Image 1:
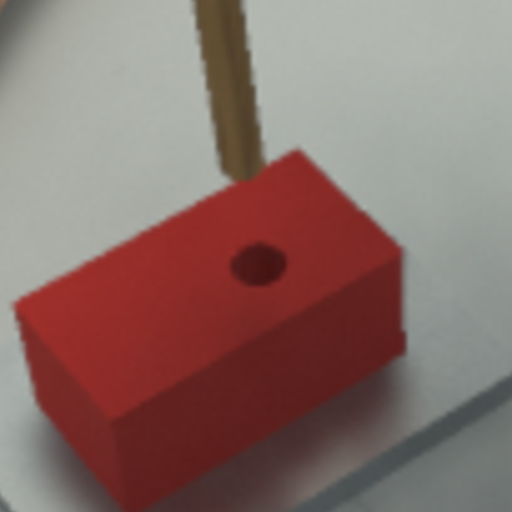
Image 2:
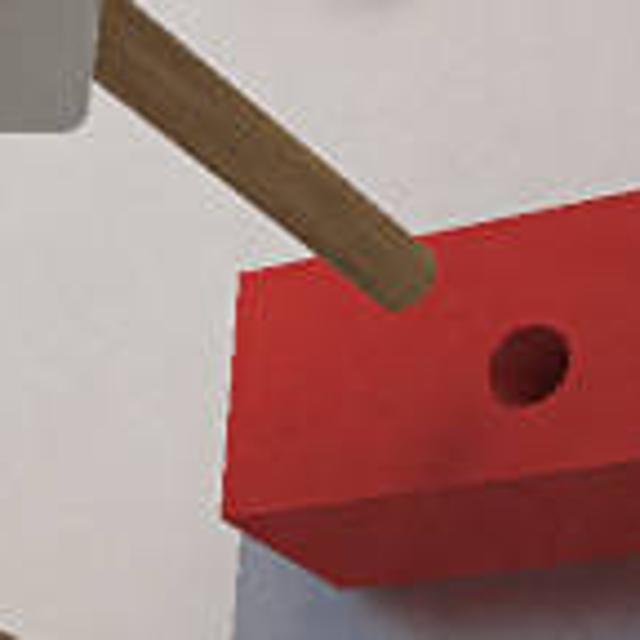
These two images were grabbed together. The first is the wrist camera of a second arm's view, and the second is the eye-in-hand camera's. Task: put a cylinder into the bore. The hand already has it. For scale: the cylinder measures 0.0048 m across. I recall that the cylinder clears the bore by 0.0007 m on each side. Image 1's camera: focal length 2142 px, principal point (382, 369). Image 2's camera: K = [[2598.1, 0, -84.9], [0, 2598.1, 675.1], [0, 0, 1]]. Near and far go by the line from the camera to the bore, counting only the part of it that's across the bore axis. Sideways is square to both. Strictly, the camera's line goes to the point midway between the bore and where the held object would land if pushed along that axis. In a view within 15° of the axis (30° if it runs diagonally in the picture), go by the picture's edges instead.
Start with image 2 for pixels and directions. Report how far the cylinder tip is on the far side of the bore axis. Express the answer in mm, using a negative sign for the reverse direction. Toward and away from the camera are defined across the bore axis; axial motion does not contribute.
1
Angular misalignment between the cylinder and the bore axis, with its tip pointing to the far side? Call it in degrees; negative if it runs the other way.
-2
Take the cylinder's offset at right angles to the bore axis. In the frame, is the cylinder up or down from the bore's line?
It's down from the line in the frame.
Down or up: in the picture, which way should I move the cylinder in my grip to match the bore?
up
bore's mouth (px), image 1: (258, 264)
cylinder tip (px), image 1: (242, 165)
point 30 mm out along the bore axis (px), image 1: (240, 65)
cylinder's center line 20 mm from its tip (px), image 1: (220, 22)
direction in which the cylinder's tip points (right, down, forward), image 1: [0.05, 0.61, 0.79]
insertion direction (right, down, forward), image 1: [0.01, 0.61, 0.79]
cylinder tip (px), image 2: (406, 278)
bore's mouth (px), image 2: (527, 364)
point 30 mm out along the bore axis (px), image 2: (313, 188)
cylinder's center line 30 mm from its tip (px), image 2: (145, 67)
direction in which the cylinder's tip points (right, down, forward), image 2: [0.63, 0.29, 0.72]
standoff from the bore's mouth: 16 mm
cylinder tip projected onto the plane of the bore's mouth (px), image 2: (515, 367)
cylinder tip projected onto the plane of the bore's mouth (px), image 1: (252, 268)
